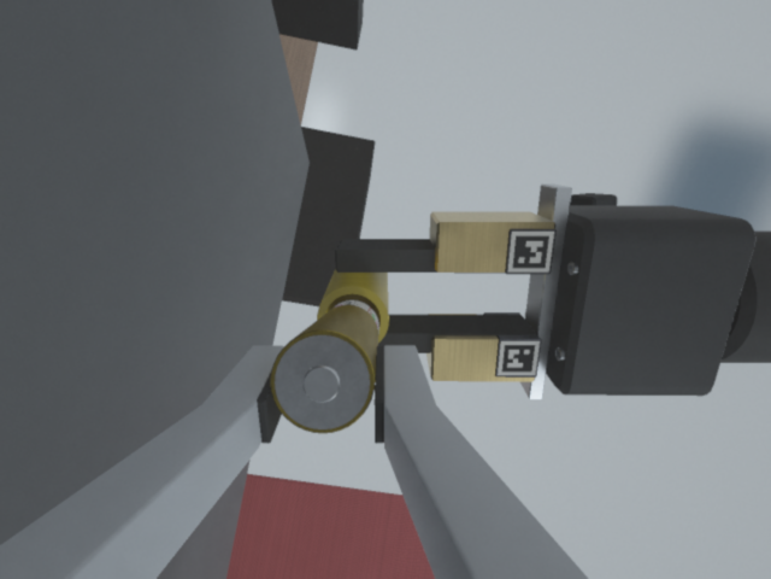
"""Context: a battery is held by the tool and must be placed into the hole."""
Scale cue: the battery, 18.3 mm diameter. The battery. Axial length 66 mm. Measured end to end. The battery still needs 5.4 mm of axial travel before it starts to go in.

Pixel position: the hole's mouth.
(352,320)
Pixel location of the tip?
(352,327)
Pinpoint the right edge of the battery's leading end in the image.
(378,332)
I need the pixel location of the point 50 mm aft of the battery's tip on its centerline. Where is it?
(333,362)
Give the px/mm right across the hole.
2.9
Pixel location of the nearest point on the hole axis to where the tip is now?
(351,326)
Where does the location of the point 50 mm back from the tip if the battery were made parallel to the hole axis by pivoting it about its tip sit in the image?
(334,424)
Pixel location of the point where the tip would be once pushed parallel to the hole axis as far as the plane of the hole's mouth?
(353,320)
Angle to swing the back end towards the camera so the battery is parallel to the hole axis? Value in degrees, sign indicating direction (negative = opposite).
-16
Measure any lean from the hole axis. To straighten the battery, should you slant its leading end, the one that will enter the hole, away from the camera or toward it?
toward
